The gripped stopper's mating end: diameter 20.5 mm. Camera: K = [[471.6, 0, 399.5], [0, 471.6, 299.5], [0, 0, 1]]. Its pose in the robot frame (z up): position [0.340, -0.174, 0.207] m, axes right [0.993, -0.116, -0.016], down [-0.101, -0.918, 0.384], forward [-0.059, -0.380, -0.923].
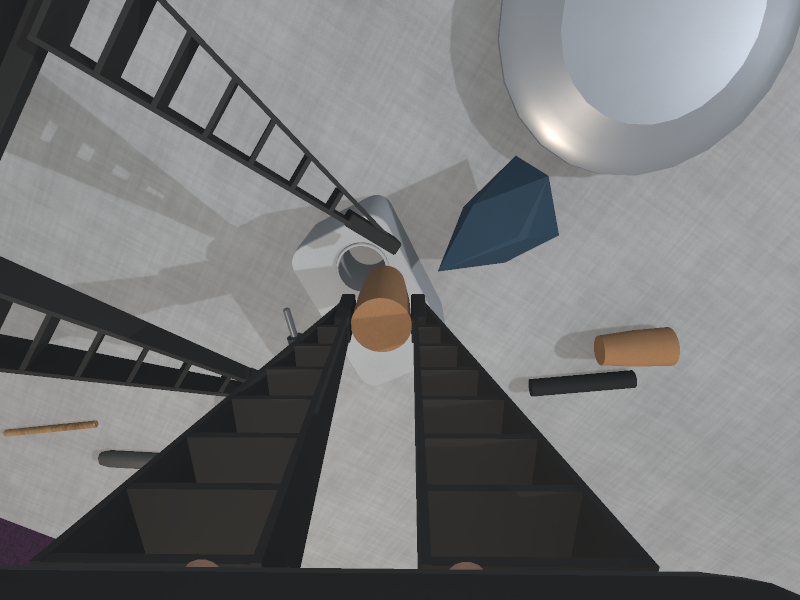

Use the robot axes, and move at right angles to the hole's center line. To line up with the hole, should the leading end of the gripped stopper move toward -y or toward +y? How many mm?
+y, 4.8 mm
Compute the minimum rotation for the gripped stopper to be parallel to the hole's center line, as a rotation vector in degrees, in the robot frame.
[-2, 0, 0]
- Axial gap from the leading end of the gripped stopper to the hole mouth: 8.8 mm
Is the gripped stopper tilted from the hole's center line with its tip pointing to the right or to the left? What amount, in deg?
Left, 0.8°
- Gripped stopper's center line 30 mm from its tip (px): (382, 314)
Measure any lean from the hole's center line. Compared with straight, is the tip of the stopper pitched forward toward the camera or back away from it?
The tip is pitched forward toward the camera.
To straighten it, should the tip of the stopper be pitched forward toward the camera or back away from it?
The tip should be pitched back away from the camera.
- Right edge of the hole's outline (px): (385, 274)
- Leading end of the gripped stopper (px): (385, 283)
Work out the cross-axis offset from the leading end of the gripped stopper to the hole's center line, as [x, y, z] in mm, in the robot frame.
[-10.2, 4.8, 0.0]
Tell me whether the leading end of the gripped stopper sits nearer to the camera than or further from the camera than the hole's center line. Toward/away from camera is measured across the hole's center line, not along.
Further
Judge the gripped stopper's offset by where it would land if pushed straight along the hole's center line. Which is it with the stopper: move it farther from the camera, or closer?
Move it closer to the camera, 1.3 mm.
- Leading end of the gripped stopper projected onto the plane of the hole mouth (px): (386, 276)
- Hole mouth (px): (362, 269)
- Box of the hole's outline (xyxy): [338, 246, 386, 291]
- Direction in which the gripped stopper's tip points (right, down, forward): [0.01, -0.42, 0.91]
